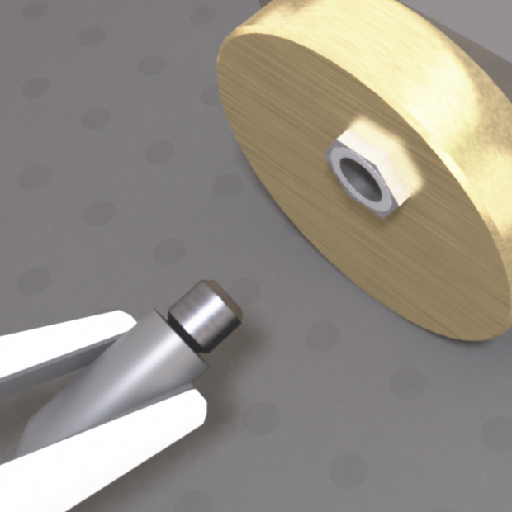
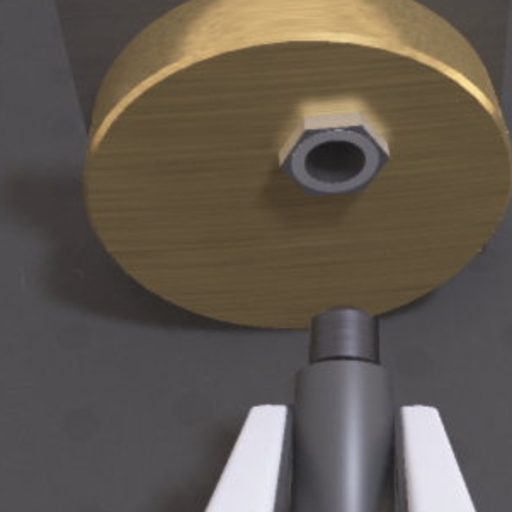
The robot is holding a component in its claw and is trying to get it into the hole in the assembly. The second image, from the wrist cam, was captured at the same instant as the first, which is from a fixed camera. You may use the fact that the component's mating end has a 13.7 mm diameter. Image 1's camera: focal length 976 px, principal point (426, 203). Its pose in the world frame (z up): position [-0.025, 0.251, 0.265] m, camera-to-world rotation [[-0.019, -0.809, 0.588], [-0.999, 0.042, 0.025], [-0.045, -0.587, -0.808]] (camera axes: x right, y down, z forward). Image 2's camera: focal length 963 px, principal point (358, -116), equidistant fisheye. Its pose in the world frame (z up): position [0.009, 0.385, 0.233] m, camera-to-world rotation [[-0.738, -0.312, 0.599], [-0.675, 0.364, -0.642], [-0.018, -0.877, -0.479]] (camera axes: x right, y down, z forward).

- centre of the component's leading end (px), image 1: (228, 295)
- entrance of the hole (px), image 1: (360, 179)
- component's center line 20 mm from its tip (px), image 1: (161, 356)
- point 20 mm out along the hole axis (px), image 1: (304, 232)
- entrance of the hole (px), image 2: (335, 162)
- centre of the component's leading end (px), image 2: (344, 315)
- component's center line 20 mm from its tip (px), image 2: (343, 406)
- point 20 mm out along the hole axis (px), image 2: (343, 226)
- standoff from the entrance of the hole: 43.1 mm
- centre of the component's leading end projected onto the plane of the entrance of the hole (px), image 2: (326, 165)
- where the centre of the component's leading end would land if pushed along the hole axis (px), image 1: (355, 178)
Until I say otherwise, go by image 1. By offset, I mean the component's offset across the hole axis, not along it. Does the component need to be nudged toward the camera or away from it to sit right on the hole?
Toward it
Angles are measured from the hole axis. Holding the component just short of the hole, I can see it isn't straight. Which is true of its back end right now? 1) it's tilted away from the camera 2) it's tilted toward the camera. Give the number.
1
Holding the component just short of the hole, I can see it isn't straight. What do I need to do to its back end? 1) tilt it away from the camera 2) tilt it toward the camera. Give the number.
2
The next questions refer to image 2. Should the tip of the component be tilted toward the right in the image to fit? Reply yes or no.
no
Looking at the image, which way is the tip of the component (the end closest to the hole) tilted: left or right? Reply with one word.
right
